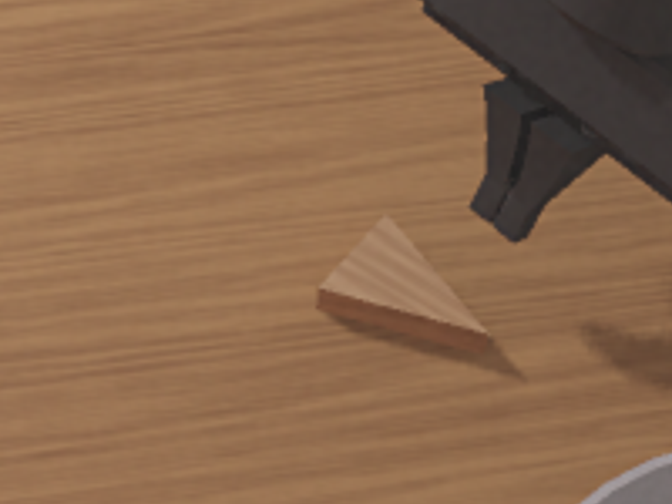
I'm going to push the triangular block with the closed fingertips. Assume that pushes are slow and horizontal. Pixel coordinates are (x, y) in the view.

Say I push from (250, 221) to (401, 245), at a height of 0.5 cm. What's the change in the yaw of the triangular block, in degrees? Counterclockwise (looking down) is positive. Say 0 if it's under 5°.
-40
